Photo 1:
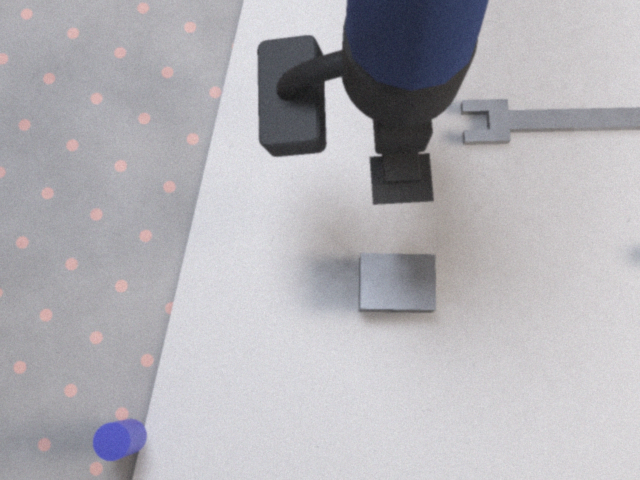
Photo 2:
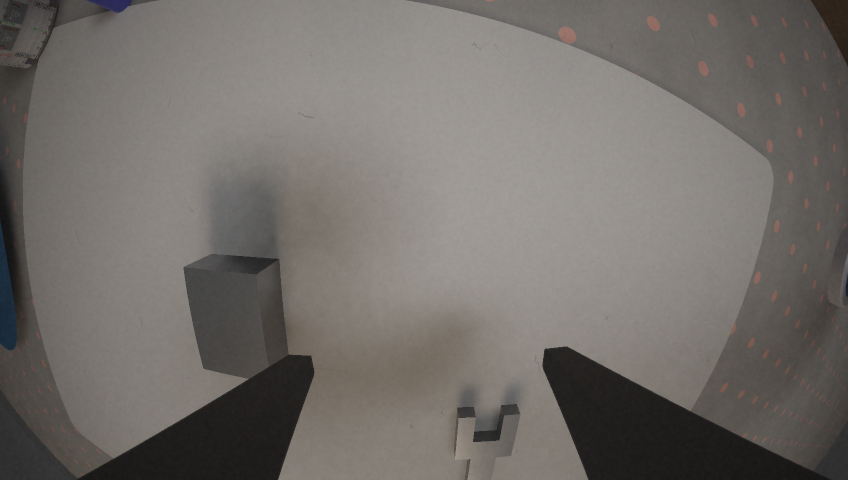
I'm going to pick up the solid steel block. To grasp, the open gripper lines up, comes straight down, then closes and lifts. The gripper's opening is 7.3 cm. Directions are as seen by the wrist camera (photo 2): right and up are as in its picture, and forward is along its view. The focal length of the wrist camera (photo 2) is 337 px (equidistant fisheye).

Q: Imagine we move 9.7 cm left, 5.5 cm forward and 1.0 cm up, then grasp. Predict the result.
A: It's held firmly, and lifts cleanly.

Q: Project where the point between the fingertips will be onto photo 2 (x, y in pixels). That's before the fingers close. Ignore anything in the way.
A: (236, 294)
